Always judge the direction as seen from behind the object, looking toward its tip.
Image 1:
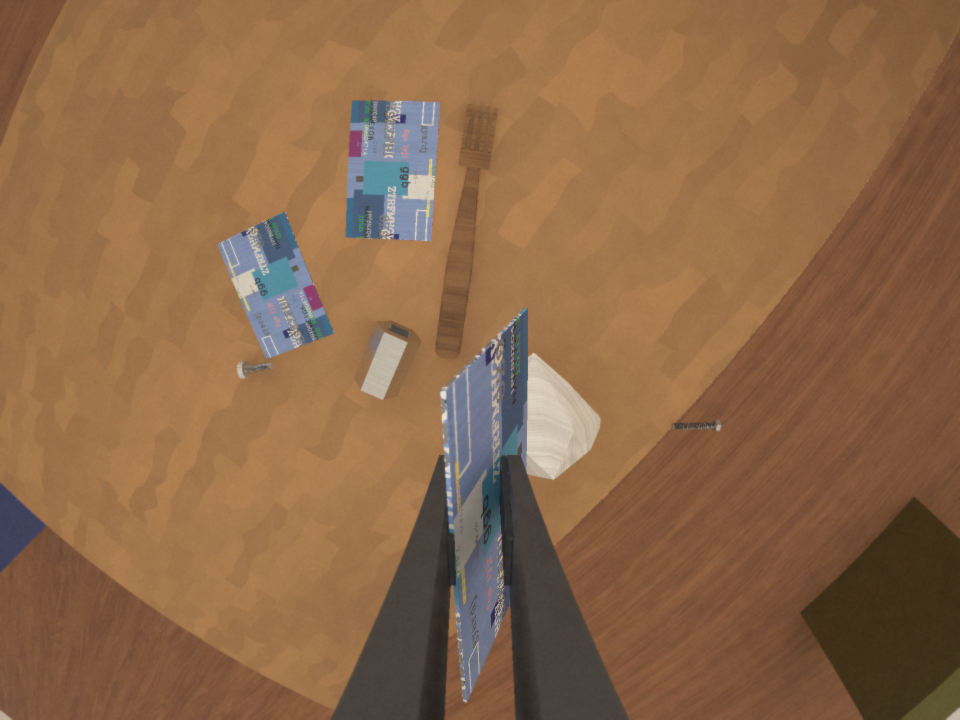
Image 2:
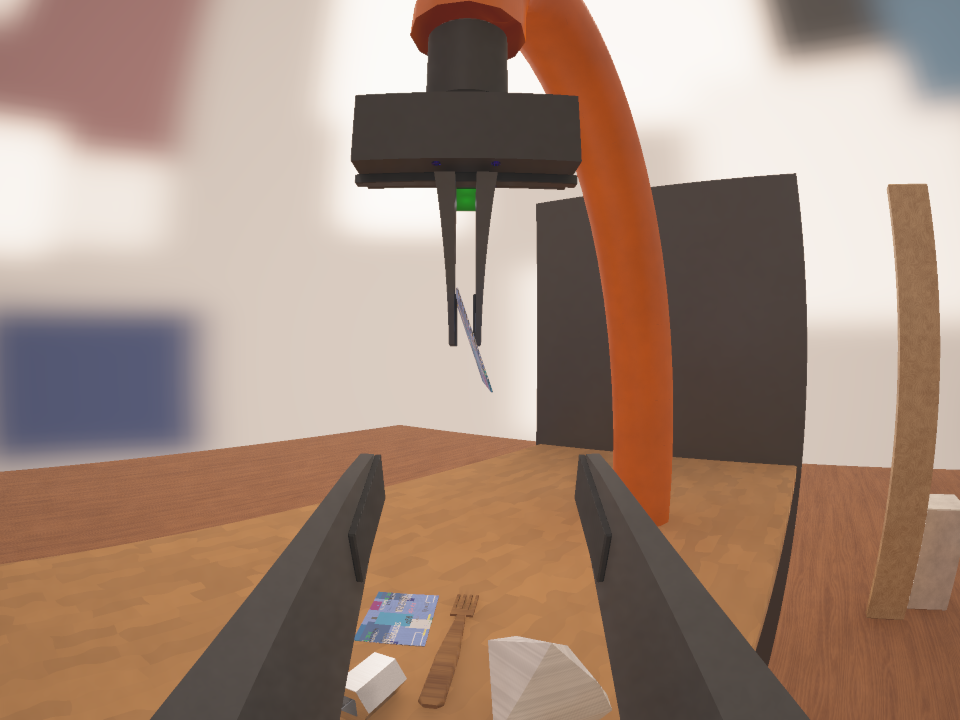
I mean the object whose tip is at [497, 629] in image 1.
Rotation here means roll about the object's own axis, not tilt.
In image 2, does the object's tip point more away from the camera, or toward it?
toward
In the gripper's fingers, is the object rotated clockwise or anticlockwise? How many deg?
19° clockwise
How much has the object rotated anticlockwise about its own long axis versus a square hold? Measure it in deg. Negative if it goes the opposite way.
-19
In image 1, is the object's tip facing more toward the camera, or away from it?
away
